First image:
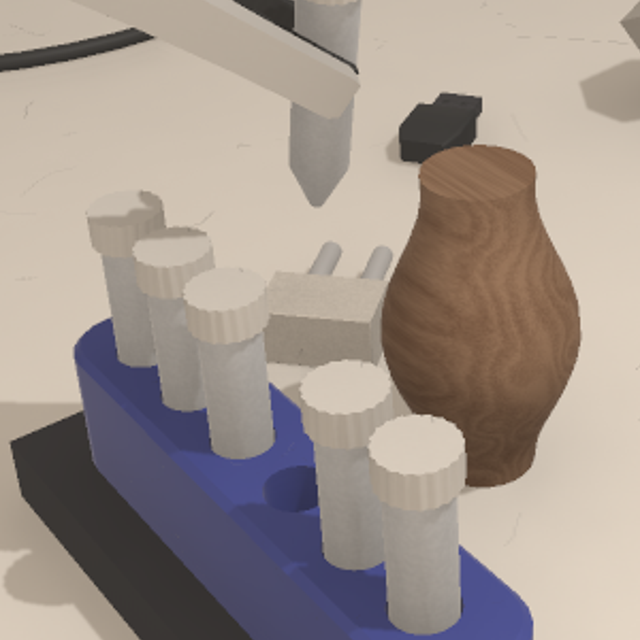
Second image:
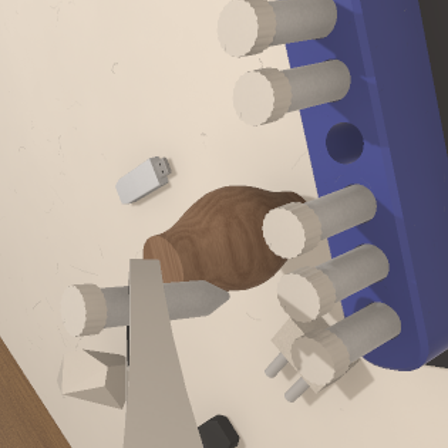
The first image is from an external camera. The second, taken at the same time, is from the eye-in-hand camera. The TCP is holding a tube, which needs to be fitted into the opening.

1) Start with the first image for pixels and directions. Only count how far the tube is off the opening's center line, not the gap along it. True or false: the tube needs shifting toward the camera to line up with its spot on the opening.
True
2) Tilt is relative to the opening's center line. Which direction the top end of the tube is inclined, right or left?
It is inclined to the right.
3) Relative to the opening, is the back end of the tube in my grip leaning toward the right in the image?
Yes
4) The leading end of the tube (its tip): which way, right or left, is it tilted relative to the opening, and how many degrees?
Left, 5.7°
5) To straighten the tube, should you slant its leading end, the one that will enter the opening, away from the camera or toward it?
toward
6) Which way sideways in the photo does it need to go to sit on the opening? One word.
left
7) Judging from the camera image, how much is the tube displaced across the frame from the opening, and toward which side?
7 mm toward the right
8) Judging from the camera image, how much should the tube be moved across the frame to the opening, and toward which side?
7 mm toward the left
